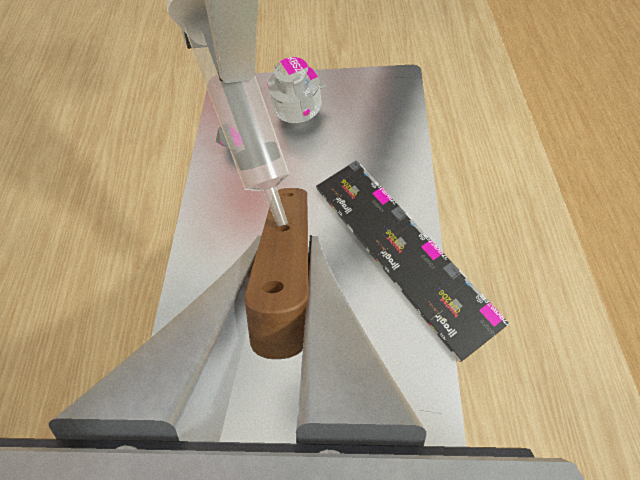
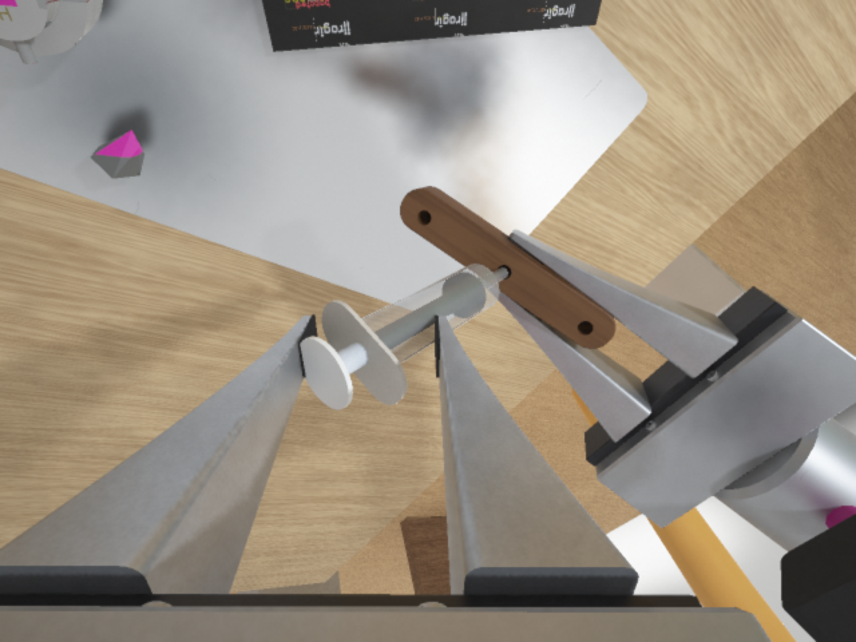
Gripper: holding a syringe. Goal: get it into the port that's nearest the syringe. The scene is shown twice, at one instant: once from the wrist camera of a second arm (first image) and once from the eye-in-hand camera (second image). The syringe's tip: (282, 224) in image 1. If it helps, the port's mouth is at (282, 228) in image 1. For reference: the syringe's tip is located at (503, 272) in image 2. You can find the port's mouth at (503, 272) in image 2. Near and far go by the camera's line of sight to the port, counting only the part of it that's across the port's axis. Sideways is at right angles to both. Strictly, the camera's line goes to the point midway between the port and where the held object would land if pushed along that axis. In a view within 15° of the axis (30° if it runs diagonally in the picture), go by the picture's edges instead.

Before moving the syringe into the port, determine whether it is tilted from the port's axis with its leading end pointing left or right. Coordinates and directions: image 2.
right
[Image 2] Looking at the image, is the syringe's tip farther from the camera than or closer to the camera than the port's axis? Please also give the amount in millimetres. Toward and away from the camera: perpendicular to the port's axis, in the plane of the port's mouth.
0.2 mm closer
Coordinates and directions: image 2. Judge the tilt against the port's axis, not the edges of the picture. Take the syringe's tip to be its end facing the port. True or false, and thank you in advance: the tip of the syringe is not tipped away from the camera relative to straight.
True
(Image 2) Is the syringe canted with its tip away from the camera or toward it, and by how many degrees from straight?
Tip toward the camera, 17°
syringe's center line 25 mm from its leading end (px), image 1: (262, 168)
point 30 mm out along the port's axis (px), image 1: (278, 157)
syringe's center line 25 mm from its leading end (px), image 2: (470, 291)
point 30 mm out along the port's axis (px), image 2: (494, 290)
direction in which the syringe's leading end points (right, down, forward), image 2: [0.66, -0.38, 0.65]
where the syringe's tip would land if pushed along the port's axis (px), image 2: (503, 271)
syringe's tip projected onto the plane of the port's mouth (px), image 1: (282, 227)
